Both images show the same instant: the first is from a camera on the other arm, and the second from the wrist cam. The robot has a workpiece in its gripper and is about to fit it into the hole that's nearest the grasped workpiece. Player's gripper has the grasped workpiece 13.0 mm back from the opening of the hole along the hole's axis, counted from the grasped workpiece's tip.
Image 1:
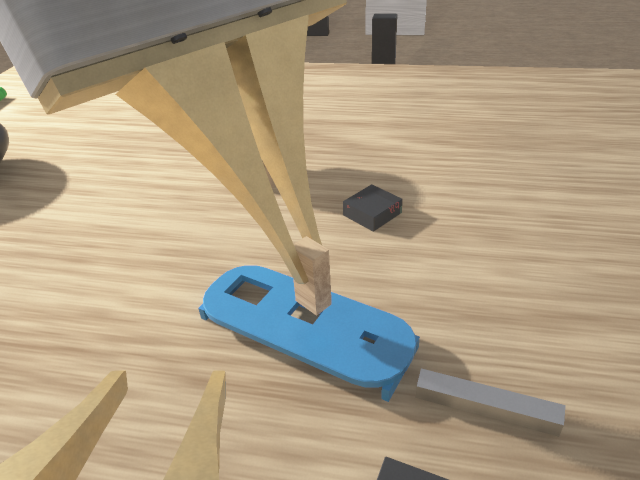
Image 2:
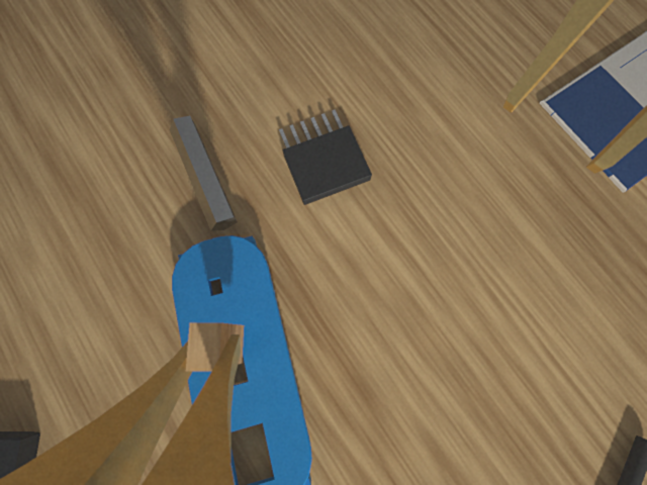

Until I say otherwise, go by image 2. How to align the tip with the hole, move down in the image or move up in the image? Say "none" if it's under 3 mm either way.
Down
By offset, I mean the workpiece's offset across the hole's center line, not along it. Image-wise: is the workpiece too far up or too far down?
Too far up
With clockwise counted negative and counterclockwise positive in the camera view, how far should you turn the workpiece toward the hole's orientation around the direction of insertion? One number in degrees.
+15°
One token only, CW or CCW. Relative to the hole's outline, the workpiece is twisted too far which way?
CW
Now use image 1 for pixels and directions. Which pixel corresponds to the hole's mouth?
[305, 312]
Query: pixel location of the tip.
[313, 302]
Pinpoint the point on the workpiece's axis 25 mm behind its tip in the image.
[309, 255]
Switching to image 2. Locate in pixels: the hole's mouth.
[231, 366]
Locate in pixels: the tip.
[230, 343]
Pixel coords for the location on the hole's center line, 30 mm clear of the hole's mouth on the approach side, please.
[206, 375]
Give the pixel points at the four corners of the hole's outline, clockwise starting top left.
[215, 352], [240, 345], [248, 381], [222, 389]
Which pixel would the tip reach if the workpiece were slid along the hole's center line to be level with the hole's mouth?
[238, 343]
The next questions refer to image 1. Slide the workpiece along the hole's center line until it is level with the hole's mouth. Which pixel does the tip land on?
[315, 324]
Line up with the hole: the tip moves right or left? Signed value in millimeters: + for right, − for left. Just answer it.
-4
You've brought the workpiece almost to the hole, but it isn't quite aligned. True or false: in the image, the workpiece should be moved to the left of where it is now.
True
